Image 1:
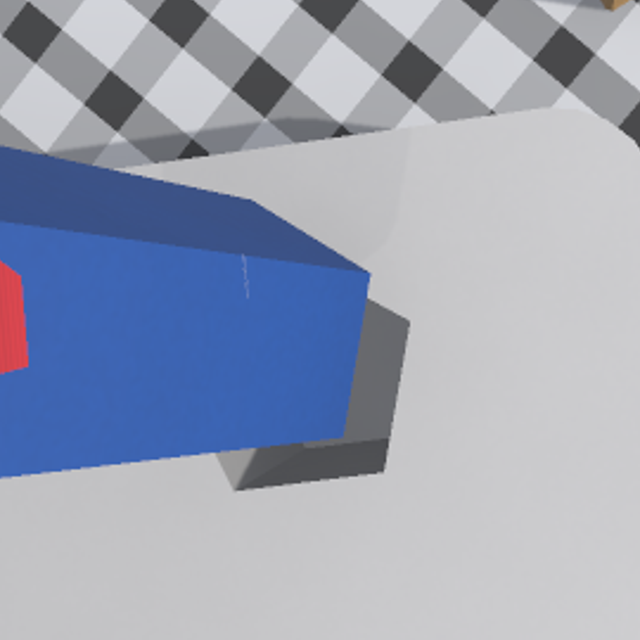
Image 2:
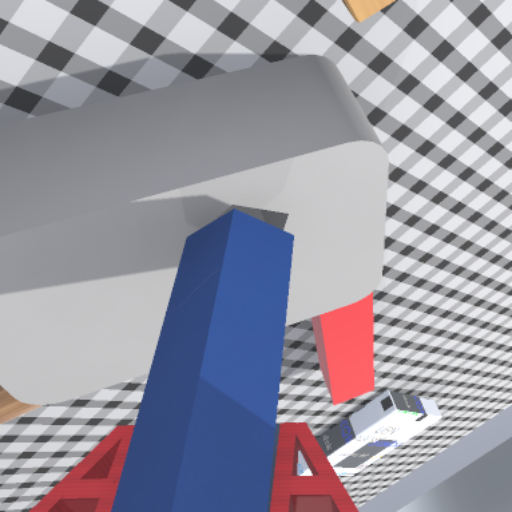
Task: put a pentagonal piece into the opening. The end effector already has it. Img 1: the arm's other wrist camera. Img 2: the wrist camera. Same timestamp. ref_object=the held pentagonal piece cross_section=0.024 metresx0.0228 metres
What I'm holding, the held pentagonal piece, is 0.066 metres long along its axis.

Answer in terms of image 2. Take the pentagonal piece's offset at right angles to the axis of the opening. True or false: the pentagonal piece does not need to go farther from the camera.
False
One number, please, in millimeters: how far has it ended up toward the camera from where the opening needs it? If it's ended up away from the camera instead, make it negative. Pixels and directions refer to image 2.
+4.5 mm
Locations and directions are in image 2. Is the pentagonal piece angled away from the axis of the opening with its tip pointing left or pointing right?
Right
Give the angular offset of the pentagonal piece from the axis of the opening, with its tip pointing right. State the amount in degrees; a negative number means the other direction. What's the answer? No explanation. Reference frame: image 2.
+20.3
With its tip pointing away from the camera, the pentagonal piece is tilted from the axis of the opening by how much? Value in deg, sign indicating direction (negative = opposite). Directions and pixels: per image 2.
+7.5
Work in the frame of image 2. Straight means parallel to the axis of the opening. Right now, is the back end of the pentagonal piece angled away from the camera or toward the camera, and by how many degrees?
Toward the camera, 7.5 degrees
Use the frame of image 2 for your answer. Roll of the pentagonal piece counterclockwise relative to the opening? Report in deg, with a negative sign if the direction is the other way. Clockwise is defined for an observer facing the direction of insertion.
0.0
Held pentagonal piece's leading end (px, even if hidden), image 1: [272, 334]
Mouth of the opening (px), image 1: [293, 377]
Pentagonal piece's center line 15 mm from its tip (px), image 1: [155, 330]
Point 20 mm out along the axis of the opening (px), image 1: [227, 398]
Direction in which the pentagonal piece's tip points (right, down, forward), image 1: [0.40, 0.00, 0.92]
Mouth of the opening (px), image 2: [240, 238]
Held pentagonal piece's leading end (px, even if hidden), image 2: [243, 244]
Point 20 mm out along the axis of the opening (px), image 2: [262, 308]
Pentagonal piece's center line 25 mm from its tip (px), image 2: [226, 339]
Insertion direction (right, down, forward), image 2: [-0.36, -0.70, 0.62]
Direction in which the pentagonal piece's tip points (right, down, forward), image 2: [-0.01, -0.67, 0.74]
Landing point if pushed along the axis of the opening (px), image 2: [238, 227]
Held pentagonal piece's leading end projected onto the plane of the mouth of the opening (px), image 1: [287, 332]
